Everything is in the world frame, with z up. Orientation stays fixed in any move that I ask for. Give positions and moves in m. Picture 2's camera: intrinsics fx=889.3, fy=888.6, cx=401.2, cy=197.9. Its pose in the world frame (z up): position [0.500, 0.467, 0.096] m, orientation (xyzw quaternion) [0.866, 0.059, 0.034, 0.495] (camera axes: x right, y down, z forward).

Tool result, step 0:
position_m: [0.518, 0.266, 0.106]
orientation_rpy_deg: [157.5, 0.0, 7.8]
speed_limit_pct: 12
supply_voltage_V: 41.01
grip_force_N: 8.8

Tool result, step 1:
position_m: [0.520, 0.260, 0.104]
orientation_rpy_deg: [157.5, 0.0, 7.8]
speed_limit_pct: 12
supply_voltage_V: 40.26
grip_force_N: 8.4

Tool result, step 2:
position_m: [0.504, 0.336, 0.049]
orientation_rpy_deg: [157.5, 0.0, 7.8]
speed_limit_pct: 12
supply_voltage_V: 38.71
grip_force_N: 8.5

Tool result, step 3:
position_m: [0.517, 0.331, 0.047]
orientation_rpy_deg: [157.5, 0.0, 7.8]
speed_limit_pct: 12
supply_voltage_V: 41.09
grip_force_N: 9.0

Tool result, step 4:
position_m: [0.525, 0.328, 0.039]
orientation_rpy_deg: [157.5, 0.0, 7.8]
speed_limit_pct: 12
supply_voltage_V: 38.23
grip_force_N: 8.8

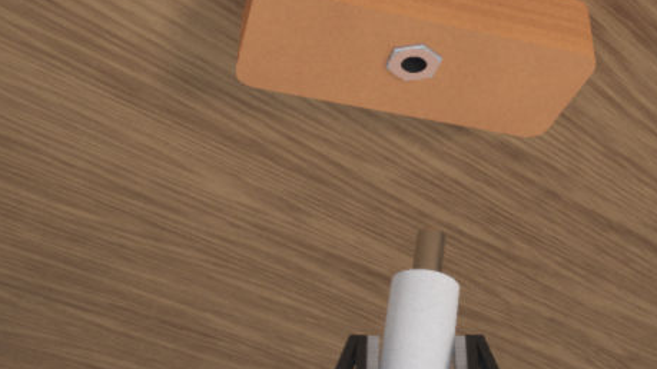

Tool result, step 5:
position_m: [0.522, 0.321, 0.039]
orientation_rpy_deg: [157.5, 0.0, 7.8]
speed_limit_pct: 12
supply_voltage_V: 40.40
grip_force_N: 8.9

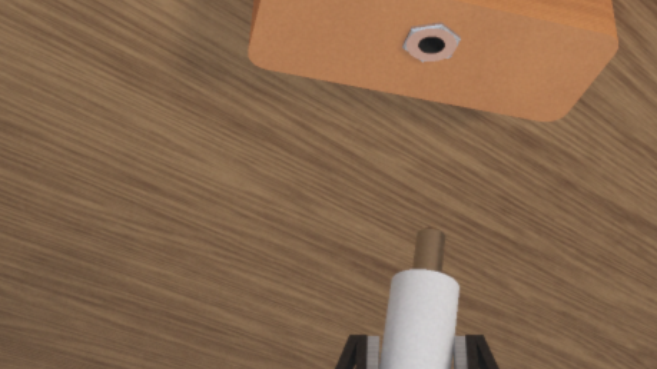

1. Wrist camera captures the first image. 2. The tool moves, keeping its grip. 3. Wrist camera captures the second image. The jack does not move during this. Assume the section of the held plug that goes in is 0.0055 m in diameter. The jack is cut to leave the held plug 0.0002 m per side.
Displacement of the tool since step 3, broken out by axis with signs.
[0.005, -0.010, -0.008]
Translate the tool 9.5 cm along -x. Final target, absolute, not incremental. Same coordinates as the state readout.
[0.427, 0.321, 0.039]
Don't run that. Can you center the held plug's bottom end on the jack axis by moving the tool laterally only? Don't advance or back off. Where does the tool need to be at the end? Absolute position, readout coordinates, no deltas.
[0.523, 0.322, 0.039]
